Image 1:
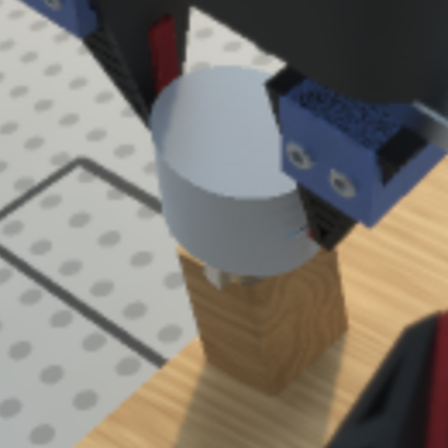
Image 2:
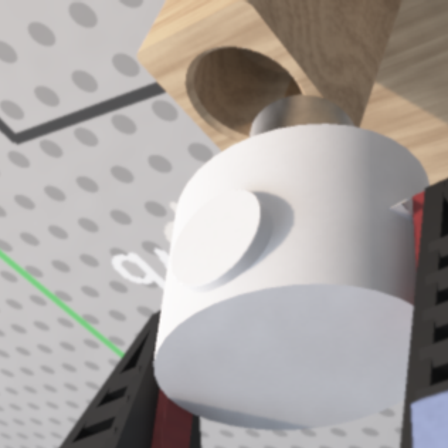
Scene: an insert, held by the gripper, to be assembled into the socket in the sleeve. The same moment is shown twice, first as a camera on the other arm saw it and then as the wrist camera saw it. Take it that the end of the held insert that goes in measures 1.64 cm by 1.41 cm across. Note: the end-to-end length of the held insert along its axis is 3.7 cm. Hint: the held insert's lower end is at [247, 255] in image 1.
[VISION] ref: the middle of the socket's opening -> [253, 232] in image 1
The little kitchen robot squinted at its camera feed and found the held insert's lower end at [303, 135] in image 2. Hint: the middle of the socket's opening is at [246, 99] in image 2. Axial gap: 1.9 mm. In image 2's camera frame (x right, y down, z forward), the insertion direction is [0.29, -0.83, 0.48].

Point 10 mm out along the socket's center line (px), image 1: [245, 193]

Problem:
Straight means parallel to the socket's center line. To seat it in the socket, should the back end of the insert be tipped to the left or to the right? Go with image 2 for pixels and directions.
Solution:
left

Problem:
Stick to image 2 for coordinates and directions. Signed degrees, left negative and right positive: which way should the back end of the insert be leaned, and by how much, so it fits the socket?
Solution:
-12°
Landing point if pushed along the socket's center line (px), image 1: [248, 262]
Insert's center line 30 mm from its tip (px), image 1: [240, 154]
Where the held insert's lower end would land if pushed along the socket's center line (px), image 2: [307, 125]

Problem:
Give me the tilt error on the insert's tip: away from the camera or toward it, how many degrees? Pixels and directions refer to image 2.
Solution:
Away from the camera, 8°

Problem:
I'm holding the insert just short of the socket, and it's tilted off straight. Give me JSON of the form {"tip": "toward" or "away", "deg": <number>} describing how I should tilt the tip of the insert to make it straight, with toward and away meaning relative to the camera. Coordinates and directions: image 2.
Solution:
{"tip": "toward", "deg": 8}
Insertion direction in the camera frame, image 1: [0.03, 0.66, 0.75]
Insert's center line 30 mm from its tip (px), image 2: [296, 317]

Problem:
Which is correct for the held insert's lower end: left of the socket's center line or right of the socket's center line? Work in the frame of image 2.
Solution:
Right

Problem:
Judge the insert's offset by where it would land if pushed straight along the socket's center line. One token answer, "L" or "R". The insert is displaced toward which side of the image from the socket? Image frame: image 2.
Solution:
R
